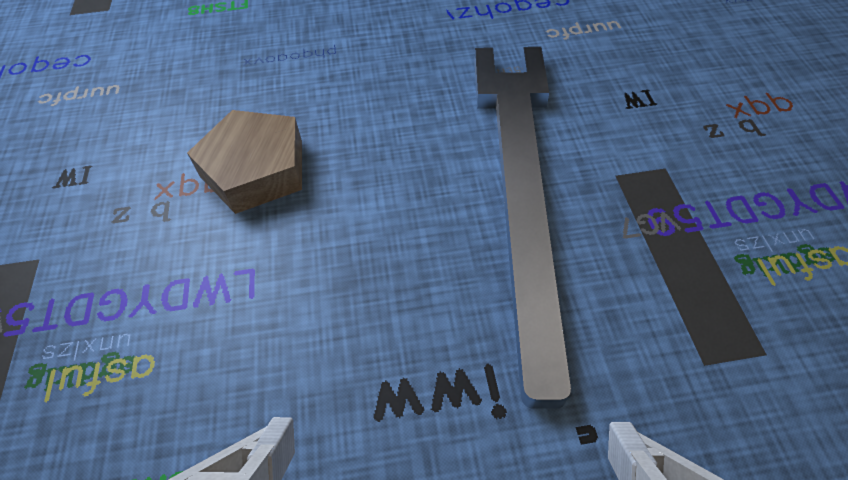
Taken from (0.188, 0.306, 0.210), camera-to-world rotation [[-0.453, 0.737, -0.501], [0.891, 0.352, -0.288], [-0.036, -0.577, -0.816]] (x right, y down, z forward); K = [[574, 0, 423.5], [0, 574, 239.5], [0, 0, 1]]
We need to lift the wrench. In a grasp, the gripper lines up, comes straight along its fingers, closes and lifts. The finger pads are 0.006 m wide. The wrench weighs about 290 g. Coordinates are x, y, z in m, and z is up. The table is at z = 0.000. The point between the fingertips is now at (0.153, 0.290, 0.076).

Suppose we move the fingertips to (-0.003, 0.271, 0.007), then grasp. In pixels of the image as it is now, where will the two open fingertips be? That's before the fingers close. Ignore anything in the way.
(478, 165) and (632, 164)

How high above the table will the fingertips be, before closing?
0.007 m

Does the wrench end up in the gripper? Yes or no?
Yes

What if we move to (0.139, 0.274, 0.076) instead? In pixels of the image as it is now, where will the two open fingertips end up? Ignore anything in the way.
(272, 360) and (560, 362)

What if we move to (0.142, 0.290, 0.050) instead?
(337, 427) and (598, 431)
